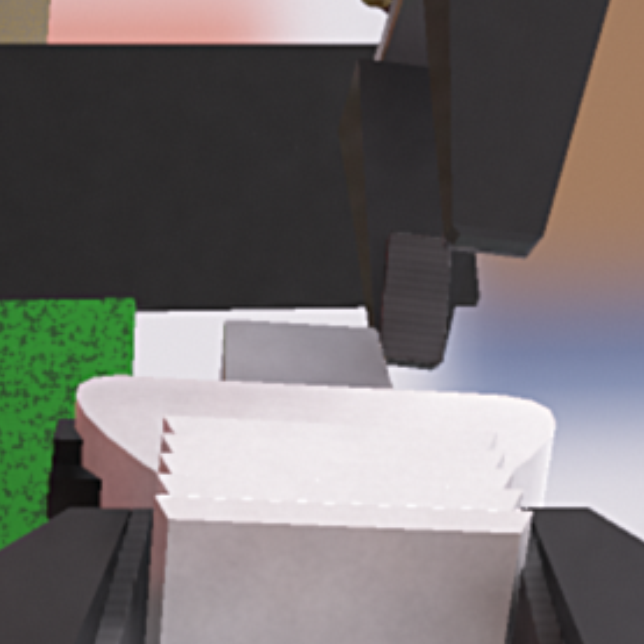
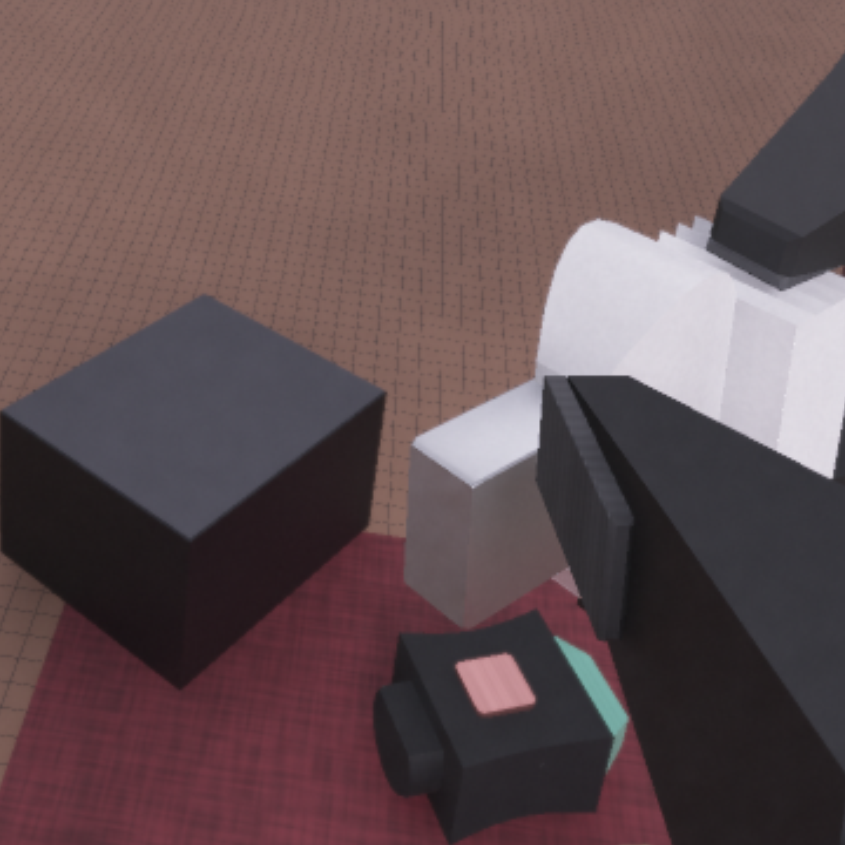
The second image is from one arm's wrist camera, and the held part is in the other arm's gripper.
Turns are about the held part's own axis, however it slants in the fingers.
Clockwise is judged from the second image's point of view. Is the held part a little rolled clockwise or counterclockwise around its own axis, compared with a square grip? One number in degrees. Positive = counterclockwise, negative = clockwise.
5

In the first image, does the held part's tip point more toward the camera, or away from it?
Away

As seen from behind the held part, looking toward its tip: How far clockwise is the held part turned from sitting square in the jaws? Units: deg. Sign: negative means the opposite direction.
5

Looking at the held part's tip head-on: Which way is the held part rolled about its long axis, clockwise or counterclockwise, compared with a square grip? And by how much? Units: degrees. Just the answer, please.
Counterclockwise, 5°
